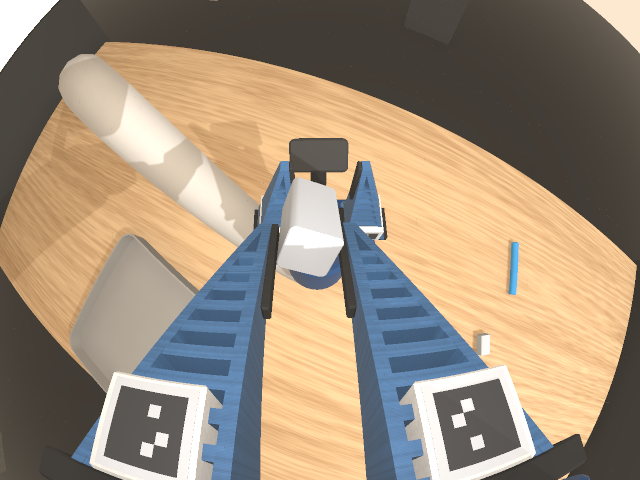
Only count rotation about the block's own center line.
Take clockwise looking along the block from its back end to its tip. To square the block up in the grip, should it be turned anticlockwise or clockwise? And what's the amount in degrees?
20.3 degrees anticlockwise
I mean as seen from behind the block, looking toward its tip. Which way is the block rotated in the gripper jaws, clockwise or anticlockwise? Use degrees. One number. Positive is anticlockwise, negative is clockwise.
-20.3
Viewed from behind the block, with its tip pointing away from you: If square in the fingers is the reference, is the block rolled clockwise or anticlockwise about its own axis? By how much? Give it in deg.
20.3 degrees clockwise
